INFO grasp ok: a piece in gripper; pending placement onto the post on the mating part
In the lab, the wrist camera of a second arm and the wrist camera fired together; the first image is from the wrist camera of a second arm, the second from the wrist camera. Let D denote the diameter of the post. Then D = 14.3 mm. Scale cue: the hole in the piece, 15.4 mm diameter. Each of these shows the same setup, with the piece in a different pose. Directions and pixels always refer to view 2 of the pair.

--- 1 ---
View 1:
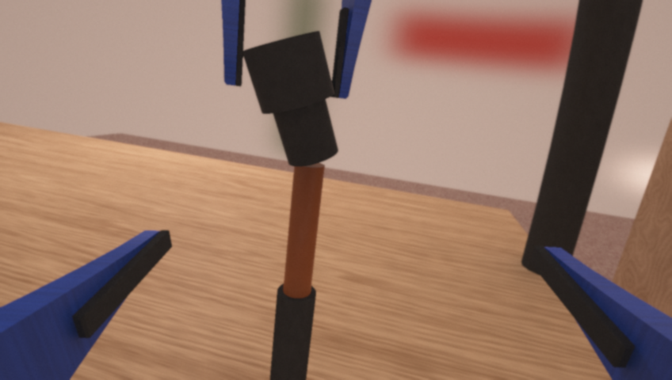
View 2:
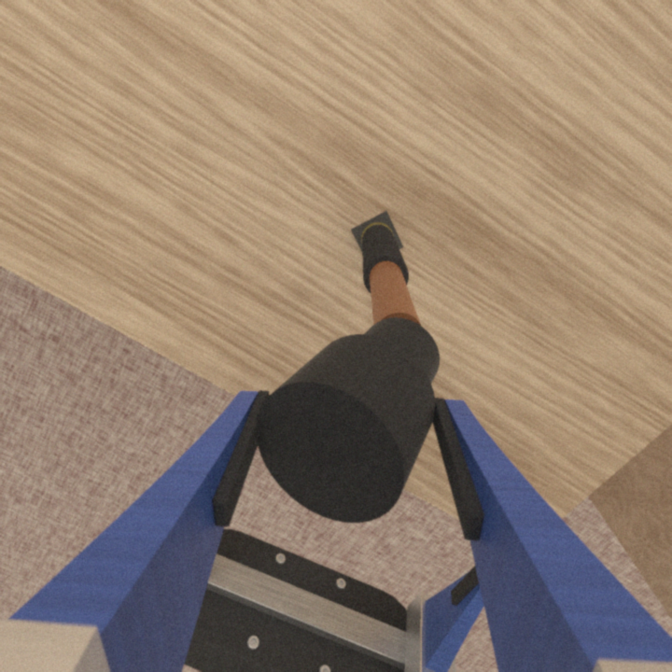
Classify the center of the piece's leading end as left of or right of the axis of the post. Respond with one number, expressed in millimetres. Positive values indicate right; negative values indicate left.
-1

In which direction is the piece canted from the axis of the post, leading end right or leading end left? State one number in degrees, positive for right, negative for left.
21.3
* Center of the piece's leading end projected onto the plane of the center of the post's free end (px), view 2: (398, 349)
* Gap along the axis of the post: 4 mm

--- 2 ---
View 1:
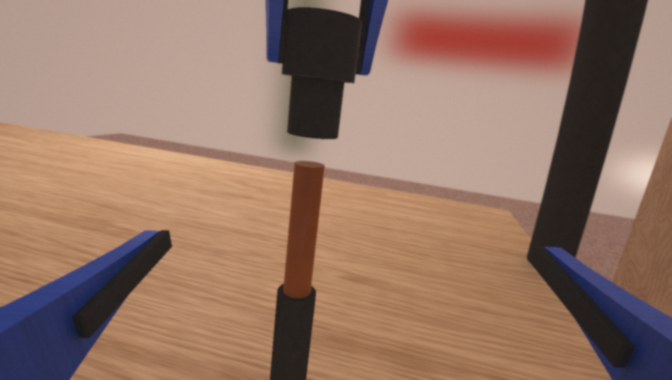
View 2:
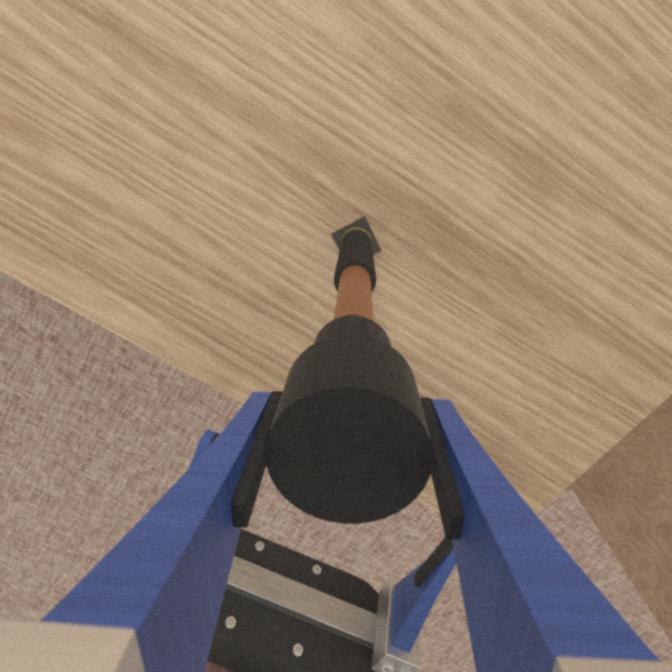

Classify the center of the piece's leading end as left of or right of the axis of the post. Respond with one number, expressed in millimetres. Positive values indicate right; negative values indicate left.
0

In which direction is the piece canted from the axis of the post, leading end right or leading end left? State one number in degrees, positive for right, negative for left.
0.0
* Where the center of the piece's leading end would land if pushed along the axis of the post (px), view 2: (352, 334)
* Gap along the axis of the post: 13 mm

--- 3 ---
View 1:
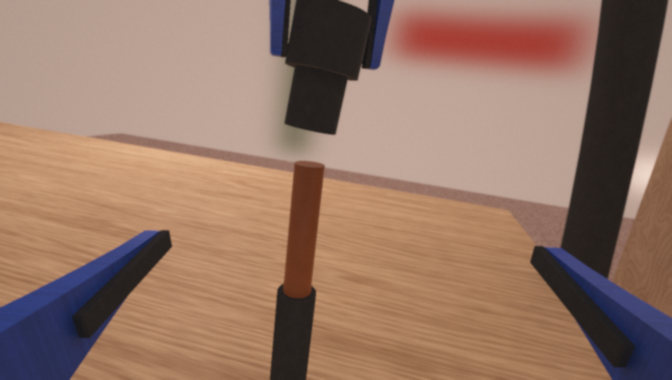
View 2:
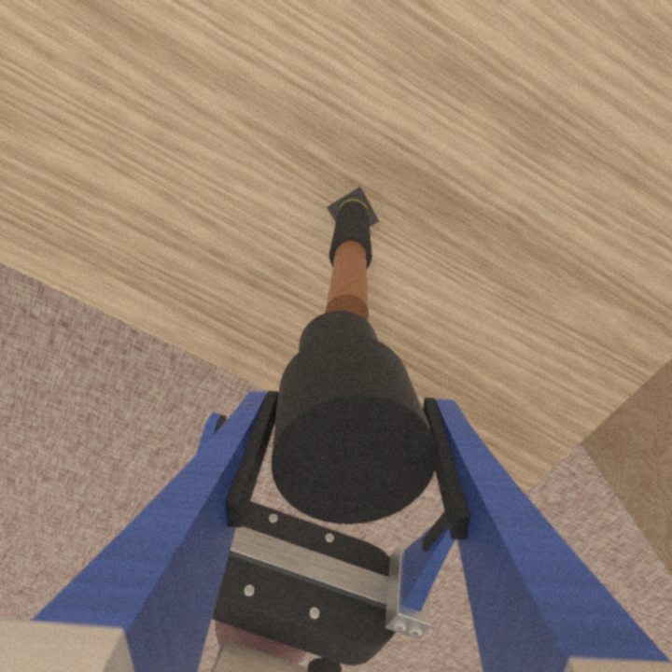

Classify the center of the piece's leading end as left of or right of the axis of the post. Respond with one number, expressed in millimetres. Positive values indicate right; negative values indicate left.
-2

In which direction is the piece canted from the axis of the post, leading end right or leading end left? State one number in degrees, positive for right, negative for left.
-6.1
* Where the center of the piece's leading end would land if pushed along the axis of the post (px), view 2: (340, 323)
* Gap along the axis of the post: 16 mm
